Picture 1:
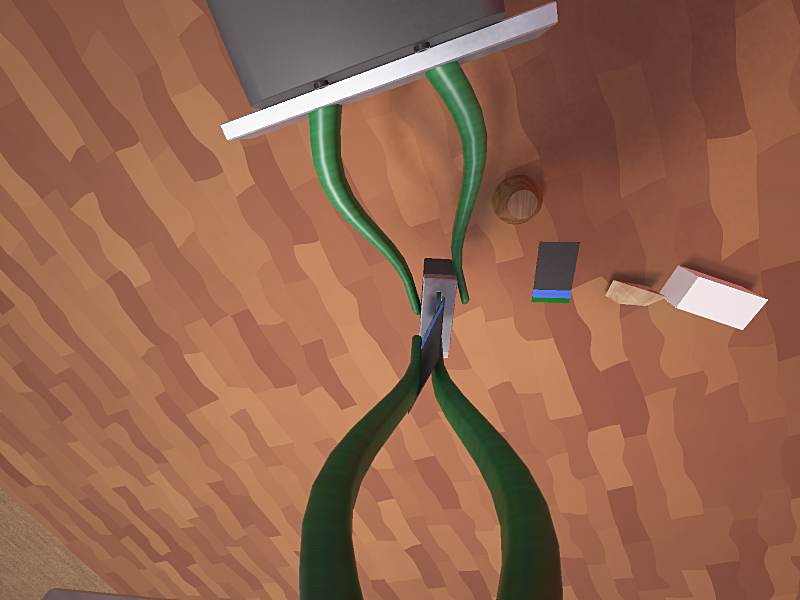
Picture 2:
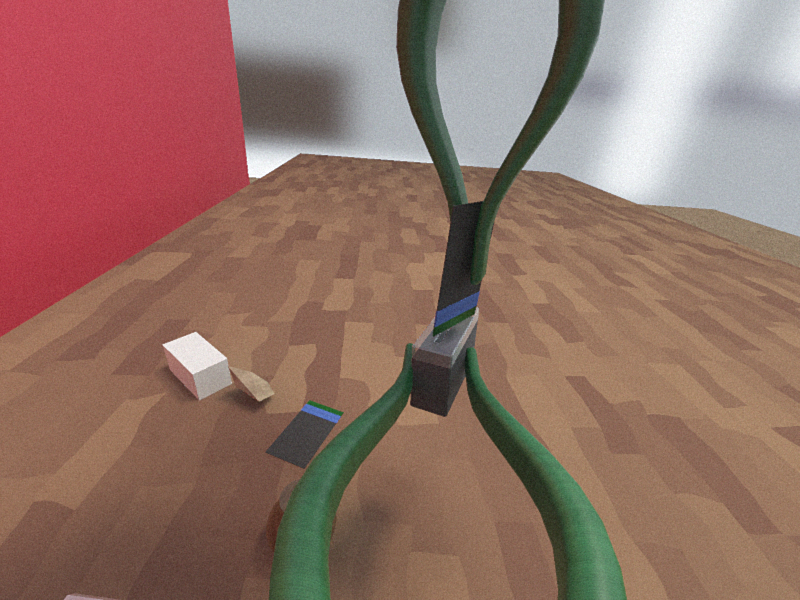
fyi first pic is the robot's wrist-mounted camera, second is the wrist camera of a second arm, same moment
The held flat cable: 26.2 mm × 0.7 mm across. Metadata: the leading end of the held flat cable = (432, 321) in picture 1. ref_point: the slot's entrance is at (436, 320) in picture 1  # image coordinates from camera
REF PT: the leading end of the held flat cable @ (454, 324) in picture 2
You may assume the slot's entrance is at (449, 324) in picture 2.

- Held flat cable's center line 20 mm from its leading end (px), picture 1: (428, 345)
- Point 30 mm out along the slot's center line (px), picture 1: (439, 360)
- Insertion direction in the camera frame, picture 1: [0.06, -0.43, 0.90]
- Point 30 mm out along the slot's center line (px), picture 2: (455, 247)
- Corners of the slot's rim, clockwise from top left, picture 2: (456, 309), (461, 310), (439, 342), (434, 341)
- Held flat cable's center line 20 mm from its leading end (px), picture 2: (464, 275)
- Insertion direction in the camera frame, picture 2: [-0.02, 0.90, 0.43]
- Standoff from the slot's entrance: 0.5 mm
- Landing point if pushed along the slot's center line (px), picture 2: (454, 325)
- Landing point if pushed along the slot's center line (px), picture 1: (432, 320)

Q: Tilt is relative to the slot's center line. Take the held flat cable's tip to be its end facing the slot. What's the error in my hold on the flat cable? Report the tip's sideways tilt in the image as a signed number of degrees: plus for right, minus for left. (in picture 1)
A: 5°

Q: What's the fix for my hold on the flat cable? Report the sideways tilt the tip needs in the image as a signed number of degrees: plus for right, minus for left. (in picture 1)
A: -5°

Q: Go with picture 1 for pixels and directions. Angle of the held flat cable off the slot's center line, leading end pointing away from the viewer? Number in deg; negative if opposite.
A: +1

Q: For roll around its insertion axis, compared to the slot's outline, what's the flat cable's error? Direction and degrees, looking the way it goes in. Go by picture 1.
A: Clockwise 19°

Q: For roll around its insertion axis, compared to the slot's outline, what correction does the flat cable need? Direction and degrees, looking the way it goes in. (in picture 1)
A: Counterclockwise 19°

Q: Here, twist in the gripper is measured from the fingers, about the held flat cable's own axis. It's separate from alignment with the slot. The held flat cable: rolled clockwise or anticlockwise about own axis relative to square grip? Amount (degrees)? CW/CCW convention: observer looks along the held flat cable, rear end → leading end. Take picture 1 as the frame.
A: 19 degrees clockwise
